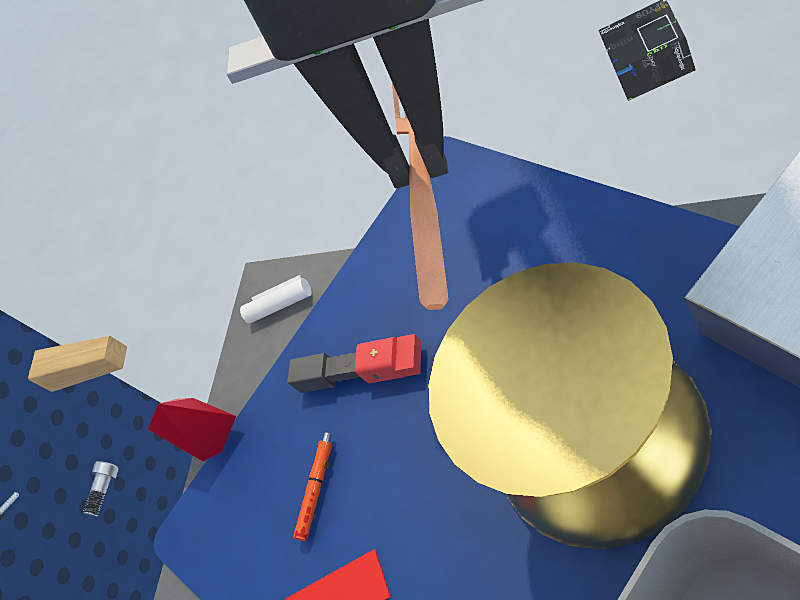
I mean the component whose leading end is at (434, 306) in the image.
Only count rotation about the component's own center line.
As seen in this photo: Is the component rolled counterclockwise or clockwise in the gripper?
clockwise
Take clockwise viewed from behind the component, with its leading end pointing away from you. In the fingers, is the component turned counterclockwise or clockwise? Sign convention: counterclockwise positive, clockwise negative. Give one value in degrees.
22
